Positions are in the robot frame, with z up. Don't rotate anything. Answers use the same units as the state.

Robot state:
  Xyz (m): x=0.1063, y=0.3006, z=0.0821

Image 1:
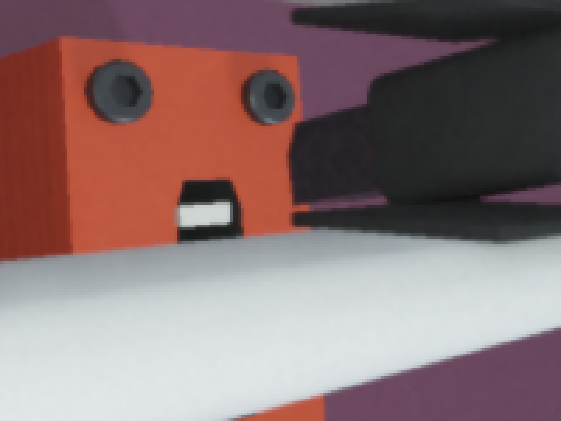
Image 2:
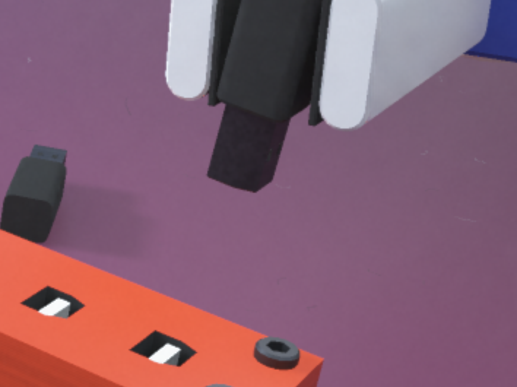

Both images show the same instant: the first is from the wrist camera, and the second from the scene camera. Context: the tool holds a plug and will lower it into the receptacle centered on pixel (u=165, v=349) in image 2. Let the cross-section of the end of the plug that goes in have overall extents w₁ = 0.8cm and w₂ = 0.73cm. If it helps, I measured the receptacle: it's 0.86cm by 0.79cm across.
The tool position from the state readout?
x=0.1063, y=0.3006, z=0.0821

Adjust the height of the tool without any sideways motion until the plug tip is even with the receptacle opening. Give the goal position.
x=0.1063, y=0.3006, z=0.0548
